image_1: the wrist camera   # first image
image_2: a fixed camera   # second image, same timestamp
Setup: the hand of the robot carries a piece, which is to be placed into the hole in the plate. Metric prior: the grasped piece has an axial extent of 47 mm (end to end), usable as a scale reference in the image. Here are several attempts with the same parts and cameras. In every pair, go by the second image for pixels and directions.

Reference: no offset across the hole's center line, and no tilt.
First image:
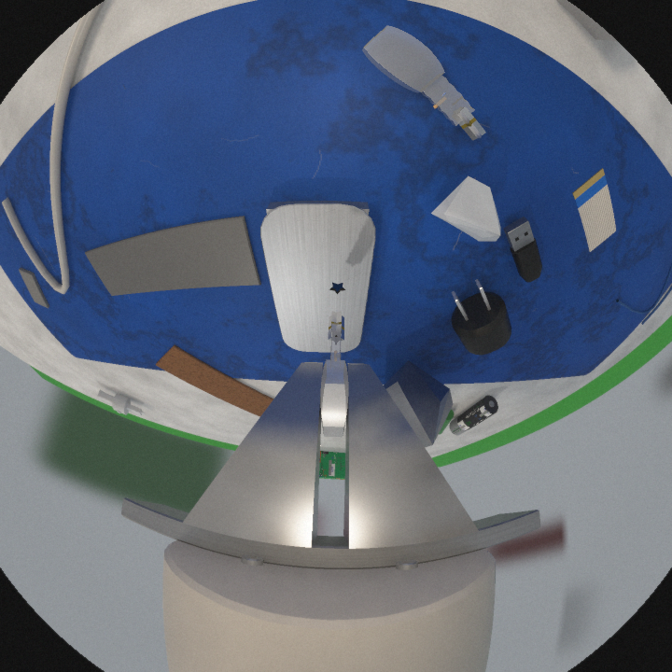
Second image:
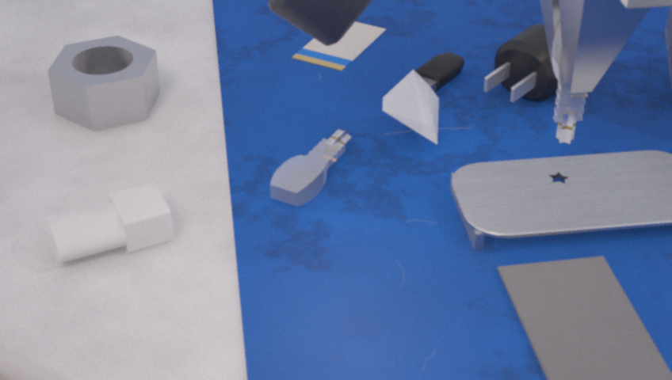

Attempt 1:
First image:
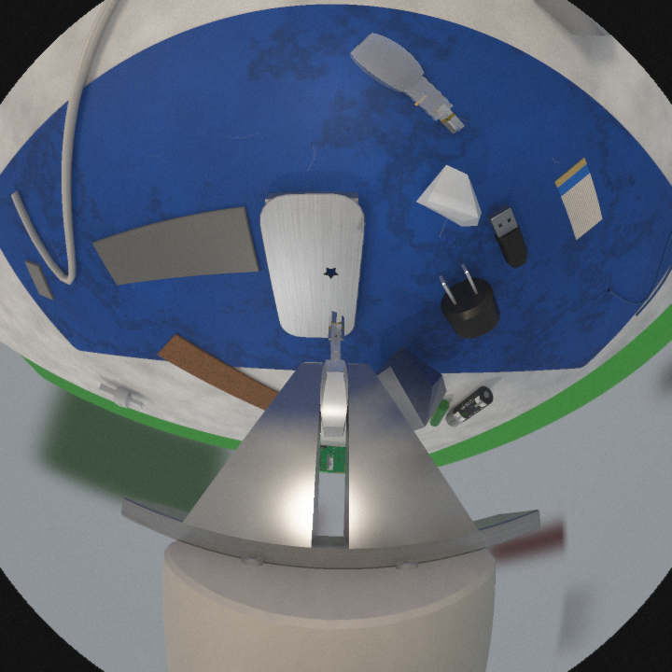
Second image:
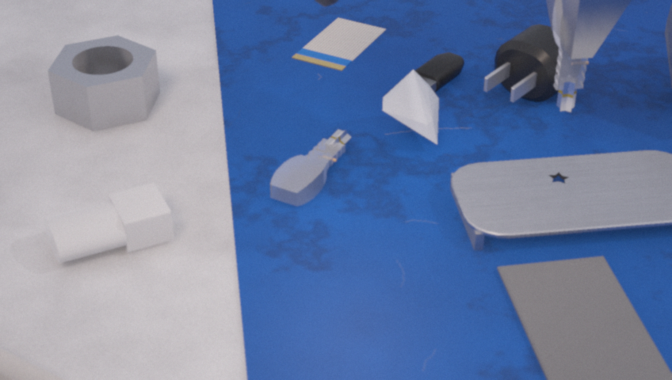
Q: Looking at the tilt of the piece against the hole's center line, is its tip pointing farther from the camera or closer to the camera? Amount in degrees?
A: 0°
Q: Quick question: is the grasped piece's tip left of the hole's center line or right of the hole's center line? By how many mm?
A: left, 1.4 mm
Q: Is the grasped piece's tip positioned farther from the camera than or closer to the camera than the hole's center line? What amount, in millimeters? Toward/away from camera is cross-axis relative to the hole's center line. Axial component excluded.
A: farther, 3.0 mm
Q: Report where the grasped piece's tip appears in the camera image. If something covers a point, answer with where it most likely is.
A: (565, 108)
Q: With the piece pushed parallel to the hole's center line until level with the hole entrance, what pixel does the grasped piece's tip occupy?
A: (555, 173)
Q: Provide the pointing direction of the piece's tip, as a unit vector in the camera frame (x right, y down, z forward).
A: [-0.01, 0.82, 0.57]

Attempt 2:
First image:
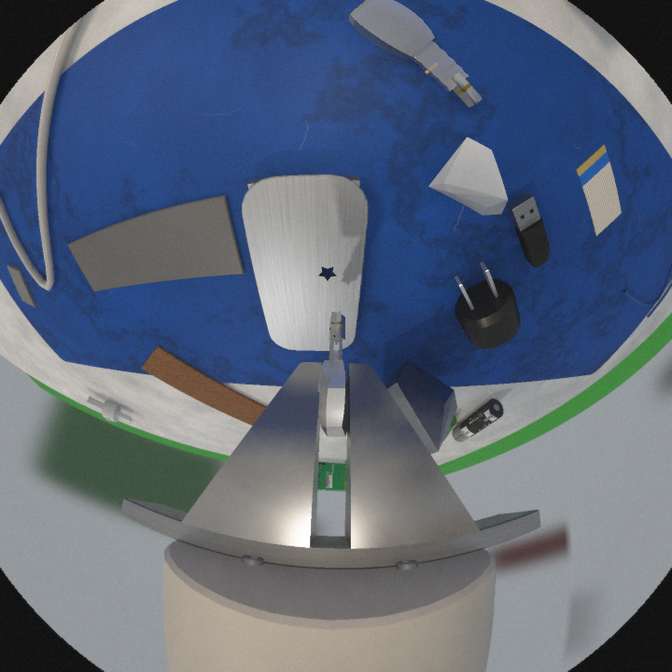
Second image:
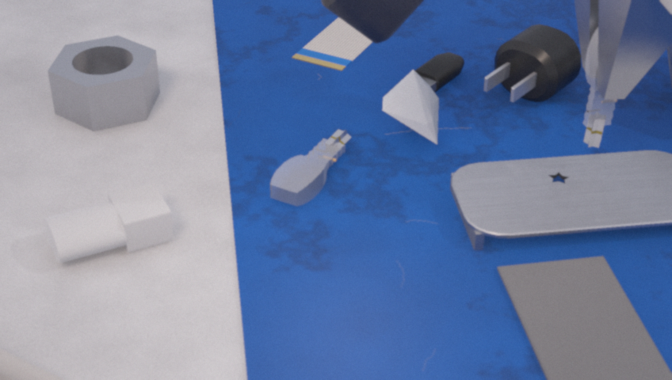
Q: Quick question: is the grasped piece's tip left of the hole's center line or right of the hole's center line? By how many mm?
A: right, 9.8 mm
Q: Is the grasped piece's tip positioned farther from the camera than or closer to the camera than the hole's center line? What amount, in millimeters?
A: farther, 8.7 mm
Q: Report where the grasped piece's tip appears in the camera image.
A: (592, 143)
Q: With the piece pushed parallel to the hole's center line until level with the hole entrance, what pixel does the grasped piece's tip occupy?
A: (588, 169)
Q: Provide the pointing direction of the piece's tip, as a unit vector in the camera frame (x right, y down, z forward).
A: [-0.05, 0.81, 0.58]

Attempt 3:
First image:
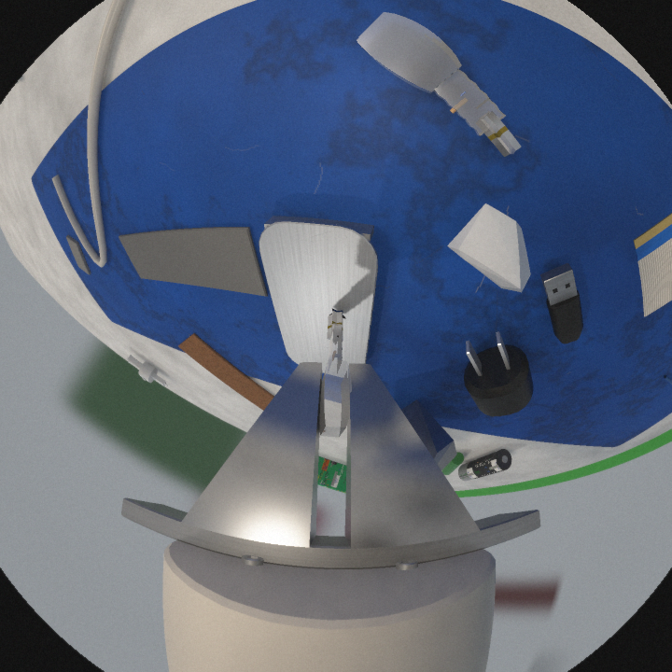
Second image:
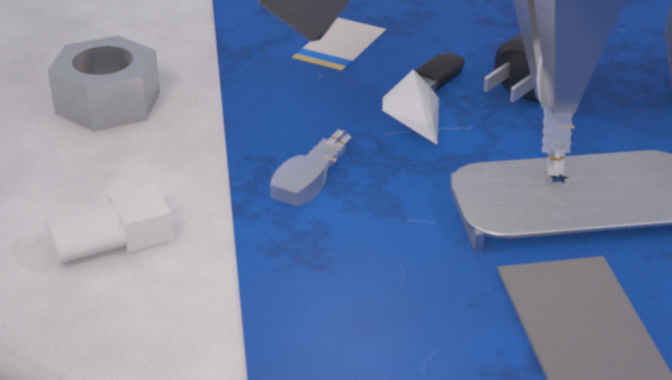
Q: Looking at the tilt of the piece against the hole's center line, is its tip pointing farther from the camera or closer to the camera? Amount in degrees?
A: closer, 15°
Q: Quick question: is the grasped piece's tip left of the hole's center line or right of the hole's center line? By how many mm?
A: left, 1.6 mm
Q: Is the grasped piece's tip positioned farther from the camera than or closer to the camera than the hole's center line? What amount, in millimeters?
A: closer, 0.6 mm
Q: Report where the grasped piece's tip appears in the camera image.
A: (554, 173)
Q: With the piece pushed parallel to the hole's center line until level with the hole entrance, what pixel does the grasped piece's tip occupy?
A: (554, 178)
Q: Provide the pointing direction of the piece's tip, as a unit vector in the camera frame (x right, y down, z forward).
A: [0.01, 0.94, 0.34]

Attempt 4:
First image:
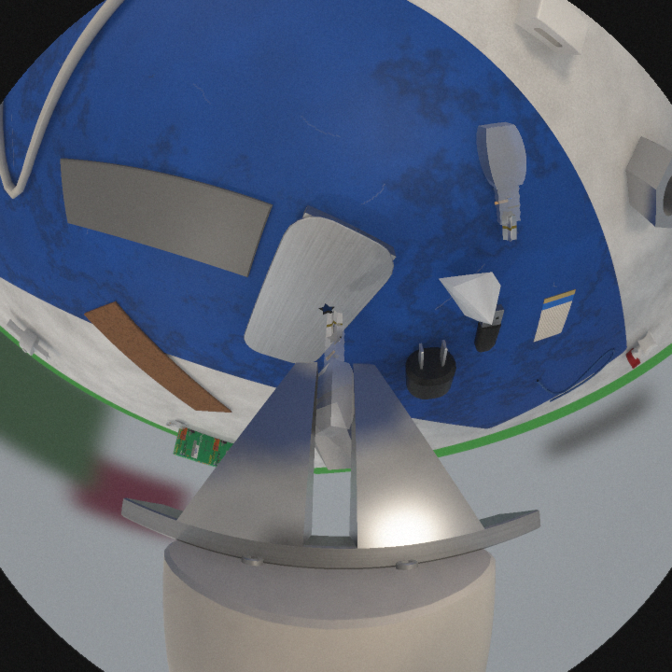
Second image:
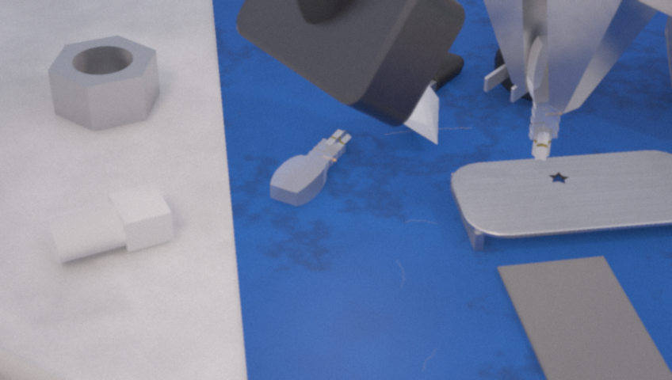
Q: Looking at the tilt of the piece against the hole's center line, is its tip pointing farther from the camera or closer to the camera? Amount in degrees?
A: 0°
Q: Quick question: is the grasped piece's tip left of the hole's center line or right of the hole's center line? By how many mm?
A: left, 7.6 mm
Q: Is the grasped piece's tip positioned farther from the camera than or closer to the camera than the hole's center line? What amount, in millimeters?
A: closer, 2.8 mm
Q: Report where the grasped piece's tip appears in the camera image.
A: (540, 156)
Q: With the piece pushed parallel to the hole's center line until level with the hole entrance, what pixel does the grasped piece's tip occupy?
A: (537, 179)
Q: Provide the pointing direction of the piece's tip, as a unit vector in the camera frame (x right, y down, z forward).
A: [-0.01, 0.82, 0.57]

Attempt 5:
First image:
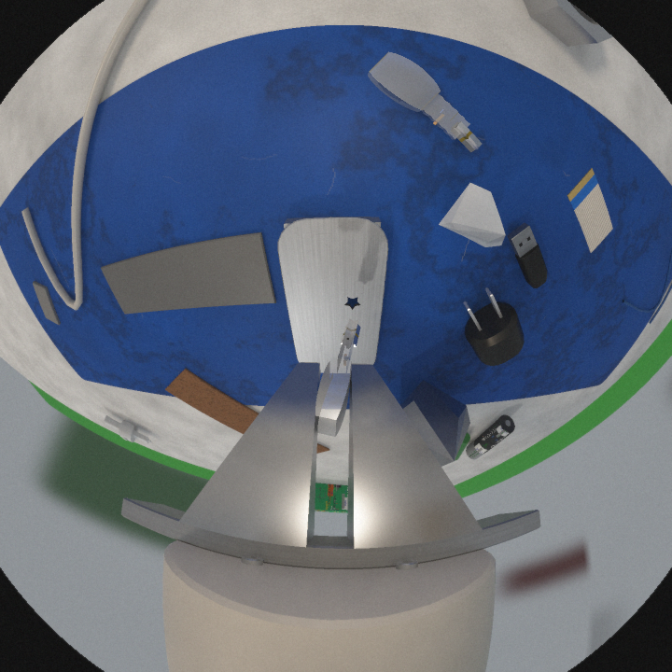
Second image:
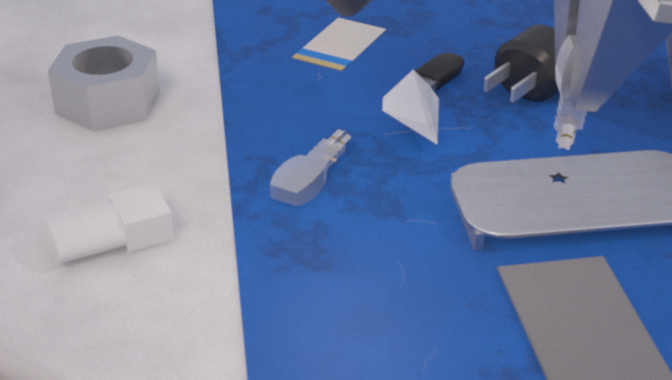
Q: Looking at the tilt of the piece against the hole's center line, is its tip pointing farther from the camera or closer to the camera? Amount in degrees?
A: farther, 10°
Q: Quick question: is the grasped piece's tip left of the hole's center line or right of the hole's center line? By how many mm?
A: right, 0.1 mm
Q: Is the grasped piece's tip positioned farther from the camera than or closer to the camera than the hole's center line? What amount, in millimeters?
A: farther, 0.2 mm
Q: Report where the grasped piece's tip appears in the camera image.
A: (564, 144)
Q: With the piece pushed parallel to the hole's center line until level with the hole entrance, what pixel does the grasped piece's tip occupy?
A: (559, 177)
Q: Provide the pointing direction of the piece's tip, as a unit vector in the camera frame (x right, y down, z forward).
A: [-0.01, 0.69, 0.72]
